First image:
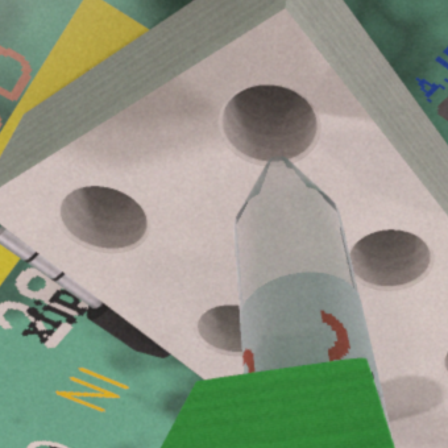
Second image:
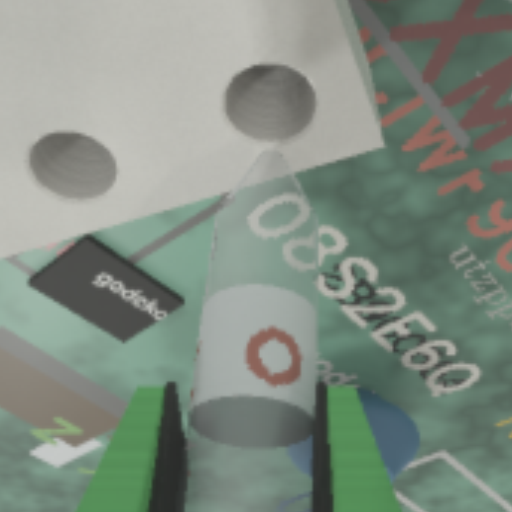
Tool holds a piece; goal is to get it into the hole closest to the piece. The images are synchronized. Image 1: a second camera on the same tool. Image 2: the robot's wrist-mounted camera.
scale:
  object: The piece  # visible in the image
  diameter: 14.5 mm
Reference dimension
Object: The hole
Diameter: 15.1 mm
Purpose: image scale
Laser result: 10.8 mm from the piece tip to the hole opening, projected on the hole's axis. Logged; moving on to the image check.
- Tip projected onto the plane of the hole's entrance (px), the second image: [272, 117]
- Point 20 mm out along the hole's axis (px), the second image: [268, 183]
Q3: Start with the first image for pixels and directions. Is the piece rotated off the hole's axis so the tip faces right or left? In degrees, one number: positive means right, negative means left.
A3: -9
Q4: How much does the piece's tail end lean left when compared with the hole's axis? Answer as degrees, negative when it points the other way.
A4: -9
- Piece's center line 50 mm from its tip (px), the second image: [246, 490]
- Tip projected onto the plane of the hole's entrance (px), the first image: [282, 122]
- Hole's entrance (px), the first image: [269, 127]
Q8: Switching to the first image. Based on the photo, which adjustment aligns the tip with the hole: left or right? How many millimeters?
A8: Left, 2.0 mm
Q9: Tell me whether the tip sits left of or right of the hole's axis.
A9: Right
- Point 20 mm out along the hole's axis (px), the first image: [259, 211]
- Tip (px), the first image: [278, 165]
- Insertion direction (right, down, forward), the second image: [0.00, -0.65, 0.76]
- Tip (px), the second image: [271, 157]
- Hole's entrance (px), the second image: [270, 106]
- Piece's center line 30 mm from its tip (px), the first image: [303, 325]
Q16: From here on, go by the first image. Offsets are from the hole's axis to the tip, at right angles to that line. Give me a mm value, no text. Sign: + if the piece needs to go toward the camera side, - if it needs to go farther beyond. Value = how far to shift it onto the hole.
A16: -1.1
